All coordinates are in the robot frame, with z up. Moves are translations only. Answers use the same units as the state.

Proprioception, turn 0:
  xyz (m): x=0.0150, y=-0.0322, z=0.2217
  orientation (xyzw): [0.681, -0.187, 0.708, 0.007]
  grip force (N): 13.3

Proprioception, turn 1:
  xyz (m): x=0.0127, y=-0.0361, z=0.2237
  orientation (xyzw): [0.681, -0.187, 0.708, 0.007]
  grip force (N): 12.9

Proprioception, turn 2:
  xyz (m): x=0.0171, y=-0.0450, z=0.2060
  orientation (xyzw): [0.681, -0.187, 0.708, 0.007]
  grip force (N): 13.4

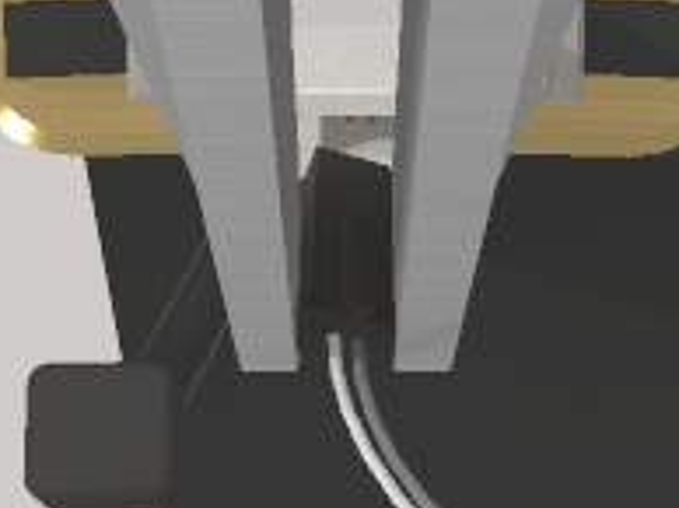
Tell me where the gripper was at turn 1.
x=0.0127, y=-0.0361, z=0.2237
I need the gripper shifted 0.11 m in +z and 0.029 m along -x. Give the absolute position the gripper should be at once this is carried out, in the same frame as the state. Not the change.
x=-0.0119, y=-0.0450, z=0.3160
